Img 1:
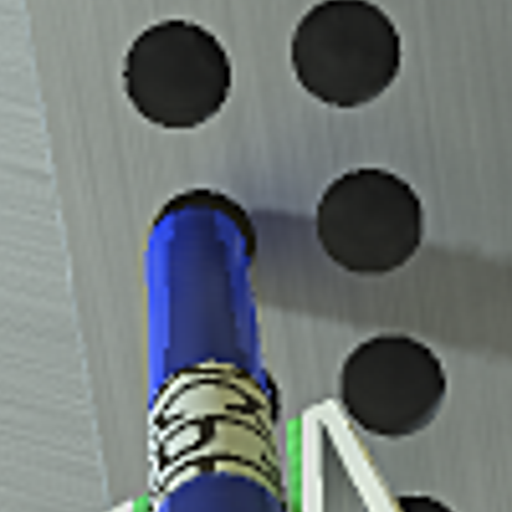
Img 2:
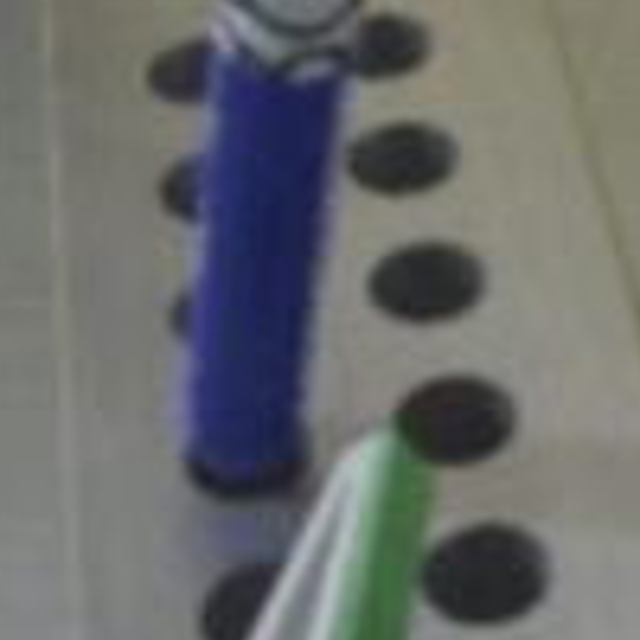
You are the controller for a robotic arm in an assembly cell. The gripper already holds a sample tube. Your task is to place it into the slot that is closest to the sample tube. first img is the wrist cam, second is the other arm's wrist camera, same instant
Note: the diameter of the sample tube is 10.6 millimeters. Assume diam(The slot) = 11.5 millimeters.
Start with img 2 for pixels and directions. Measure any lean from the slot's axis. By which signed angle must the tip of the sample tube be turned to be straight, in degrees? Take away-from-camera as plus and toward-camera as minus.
-8°
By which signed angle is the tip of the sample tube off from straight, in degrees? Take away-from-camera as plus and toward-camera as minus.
+8°
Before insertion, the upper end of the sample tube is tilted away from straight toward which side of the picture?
Right
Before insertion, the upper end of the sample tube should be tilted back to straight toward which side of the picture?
Left
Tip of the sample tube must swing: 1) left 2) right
2
